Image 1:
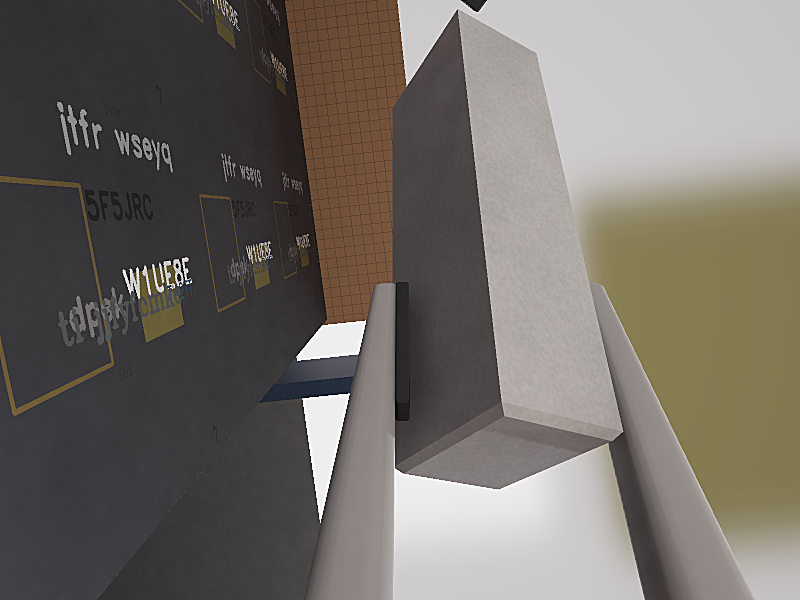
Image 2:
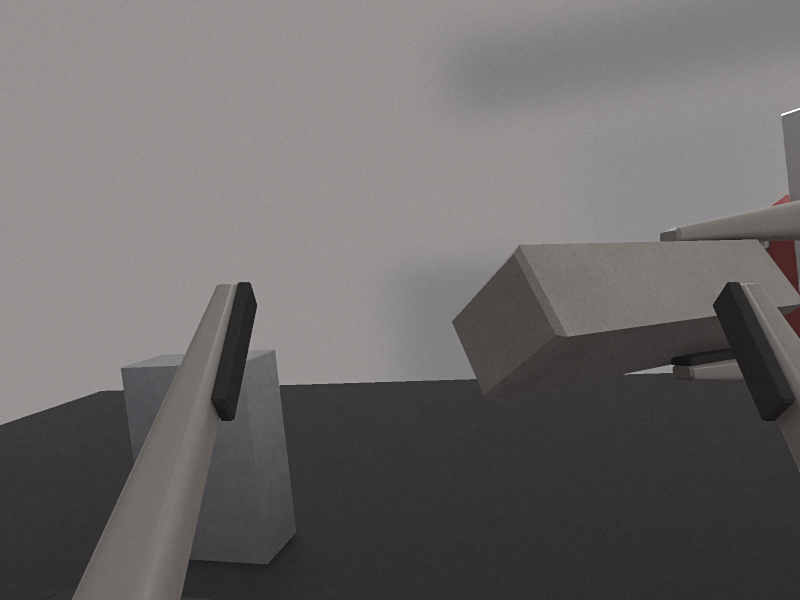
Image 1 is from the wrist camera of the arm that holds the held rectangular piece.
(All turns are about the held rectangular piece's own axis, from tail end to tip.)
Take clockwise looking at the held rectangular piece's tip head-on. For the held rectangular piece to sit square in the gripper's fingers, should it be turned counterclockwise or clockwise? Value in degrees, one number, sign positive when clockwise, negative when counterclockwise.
29
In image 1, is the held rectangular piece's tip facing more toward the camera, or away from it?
Away
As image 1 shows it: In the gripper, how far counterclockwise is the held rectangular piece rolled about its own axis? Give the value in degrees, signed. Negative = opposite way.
-29
